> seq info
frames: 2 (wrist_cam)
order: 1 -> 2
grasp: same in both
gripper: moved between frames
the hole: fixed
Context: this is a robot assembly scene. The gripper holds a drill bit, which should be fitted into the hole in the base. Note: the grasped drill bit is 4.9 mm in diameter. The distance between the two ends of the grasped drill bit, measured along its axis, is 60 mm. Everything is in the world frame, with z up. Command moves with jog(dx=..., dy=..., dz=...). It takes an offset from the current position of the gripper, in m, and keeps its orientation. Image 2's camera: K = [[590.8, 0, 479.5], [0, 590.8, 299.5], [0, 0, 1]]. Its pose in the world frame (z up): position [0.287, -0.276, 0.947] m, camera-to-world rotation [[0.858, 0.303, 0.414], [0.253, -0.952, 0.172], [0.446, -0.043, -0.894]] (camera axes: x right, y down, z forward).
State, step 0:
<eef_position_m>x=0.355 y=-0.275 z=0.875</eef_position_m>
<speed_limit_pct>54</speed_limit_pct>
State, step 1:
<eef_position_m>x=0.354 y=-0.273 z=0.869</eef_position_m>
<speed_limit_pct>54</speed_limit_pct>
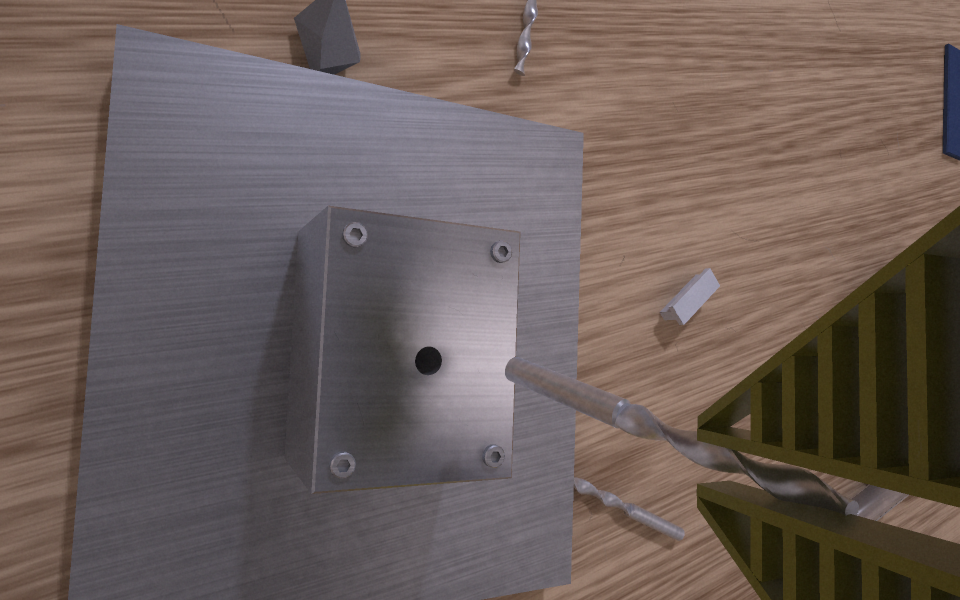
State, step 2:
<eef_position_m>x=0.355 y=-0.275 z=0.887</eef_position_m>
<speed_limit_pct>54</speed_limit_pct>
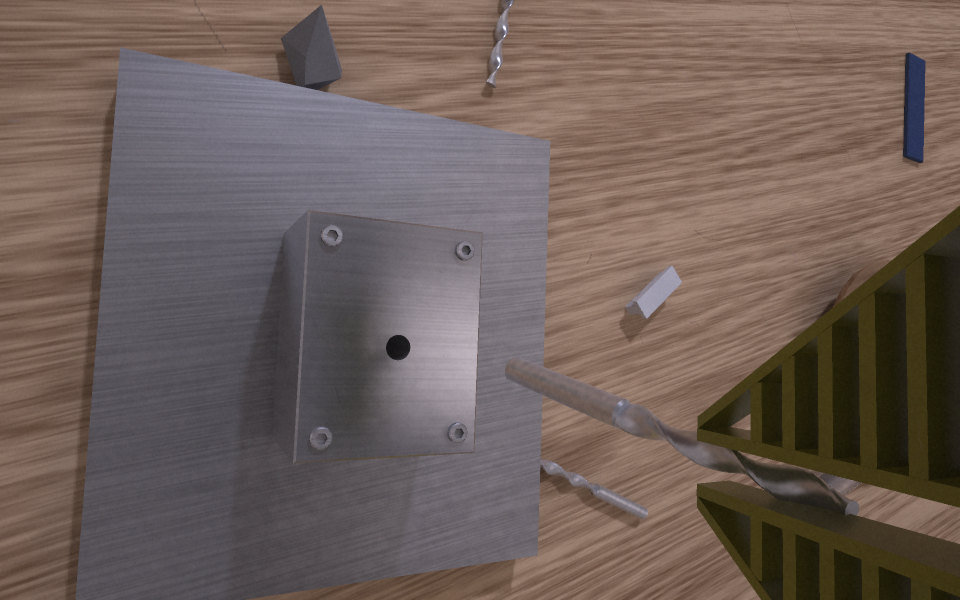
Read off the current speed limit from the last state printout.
54%
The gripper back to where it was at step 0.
jog(dx=0.000, dy=0.000, dz=-0.012)
